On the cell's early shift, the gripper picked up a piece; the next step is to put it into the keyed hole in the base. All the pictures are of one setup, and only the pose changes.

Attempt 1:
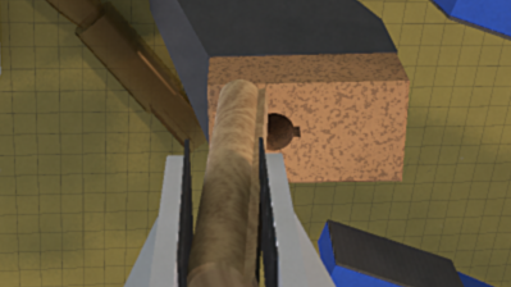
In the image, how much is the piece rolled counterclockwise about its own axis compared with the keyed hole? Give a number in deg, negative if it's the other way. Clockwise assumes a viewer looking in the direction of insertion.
15
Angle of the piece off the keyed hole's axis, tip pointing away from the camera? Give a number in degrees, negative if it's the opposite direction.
0
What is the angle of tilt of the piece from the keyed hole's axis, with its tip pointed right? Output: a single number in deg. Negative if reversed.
3
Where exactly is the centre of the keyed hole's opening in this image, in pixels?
x=273, y=131

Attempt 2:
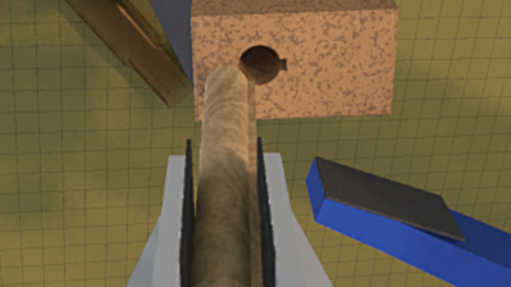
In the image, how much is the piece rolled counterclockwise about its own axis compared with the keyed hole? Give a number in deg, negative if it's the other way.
-2
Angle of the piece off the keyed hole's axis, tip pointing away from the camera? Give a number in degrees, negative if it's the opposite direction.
-3
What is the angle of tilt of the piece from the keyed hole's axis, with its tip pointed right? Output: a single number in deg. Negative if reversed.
2
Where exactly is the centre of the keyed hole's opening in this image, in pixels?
x=259, y=65
